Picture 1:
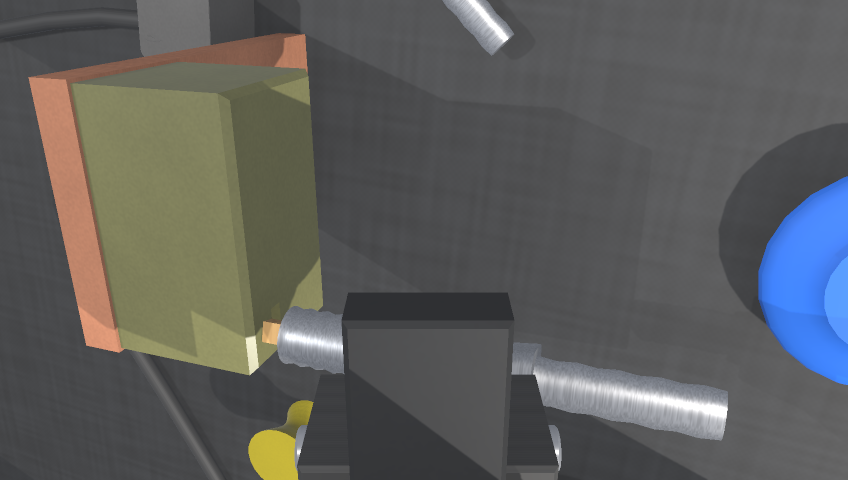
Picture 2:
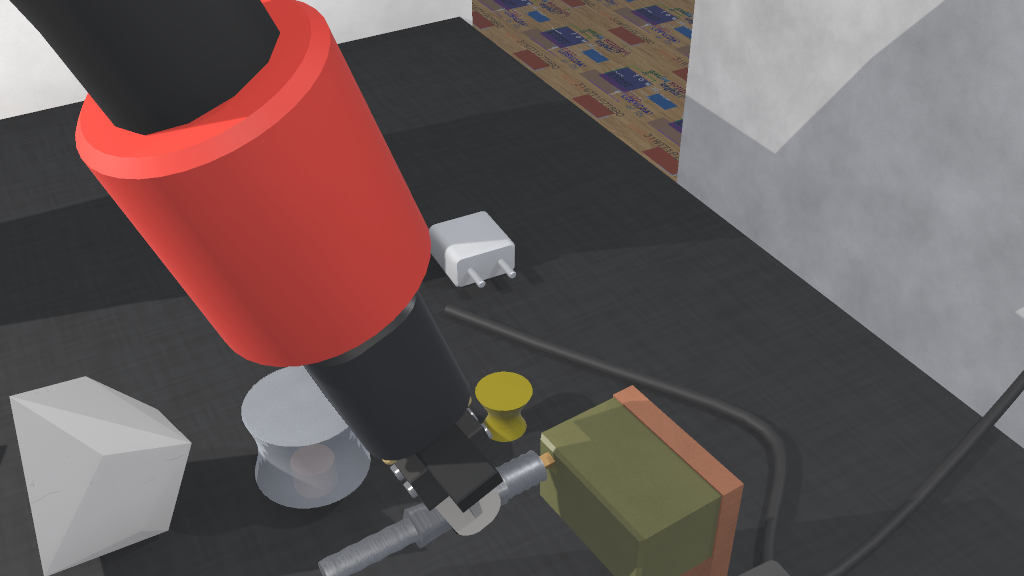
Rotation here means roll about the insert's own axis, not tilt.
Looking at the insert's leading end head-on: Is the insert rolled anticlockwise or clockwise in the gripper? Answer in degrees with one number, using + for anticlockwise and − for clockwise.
16

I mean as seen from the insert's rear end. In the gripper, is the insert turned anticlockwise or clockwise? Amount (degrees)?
16° clockwise
